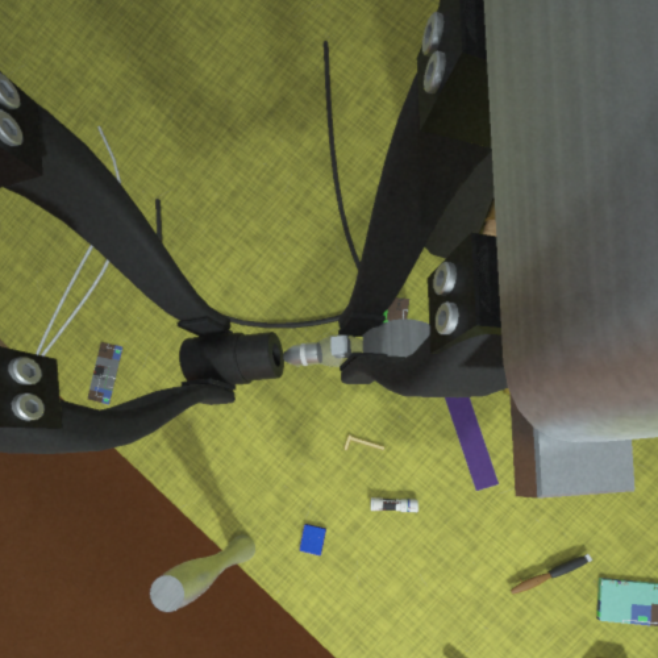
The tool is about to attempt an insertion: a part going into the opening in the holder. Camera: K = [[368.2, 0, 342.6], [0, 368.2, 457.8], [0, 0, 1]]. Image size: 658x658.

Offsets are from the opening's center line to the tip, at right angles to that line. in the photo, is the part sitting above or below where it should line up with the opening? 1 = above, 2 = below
2

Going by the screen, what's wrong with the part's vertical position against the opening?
It's low

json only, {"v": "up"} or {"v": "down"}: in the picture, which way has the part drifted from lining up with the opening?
{"v": "down"}

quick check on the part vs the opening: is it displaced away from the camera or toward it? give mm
away from the camera, 5 mm

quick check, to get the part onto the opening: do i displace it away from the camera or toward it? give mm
toward the camera, 5 mm
